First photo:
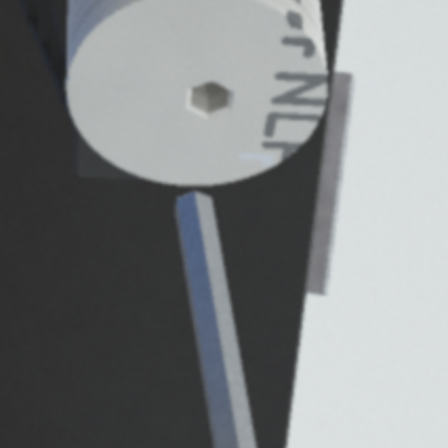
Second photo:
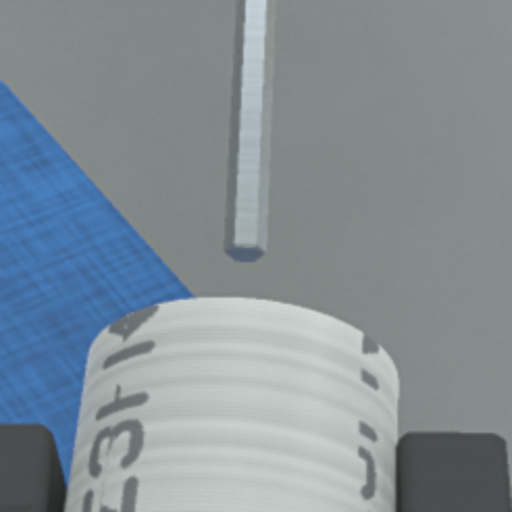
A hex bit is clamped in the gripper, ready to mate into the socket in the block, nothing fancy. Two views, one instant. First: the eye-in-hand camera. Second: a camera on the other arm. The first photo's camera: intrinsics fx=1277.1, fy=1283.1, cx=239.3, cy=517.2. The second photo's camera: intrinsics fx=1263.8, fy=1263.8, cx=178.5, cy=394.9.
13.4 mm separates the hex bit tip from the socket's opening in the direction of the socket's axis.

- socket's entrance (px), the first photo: [209, 100]
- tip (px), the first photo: [192, 202]
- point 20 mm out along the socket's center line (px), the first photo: [217, 255]
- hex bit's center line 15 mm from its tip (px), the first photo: [214, 331]
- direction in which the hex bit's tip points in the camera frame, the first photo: [-0.15, -0.90, 0.40]
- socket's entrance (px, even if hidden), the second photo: [236, 371]
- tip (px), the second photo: [244, 254]
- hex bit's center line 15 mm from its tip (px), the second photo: [251, 115]
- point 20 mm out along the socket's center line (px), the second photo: [253, 182]
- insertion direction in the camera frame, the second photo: [-0.10, 0.89, -0.45]
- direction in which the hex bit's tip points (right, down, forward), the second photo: [-0.06, 0.93, -0.35]
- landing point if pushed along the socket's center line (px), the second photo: [233, 382]
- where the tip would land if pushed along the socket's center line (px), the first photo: [188, 101]
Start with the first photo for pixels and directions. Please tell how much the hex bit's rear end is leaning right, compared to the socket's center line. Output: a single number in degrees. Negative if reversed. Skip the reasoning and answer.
6
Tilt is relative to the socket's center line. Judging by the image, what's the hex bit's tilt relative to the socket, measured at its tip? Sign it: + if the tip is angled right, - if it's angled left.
-6°
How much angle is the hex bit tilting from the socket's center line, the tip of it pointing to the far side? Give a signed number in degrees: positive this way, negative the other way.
-3
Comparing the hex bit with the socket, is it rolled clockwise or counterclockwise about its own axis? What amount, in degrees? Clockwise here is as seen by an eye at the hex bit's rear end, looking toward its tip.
0°
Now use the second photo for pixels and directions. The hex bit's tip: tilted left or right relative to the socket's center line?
right
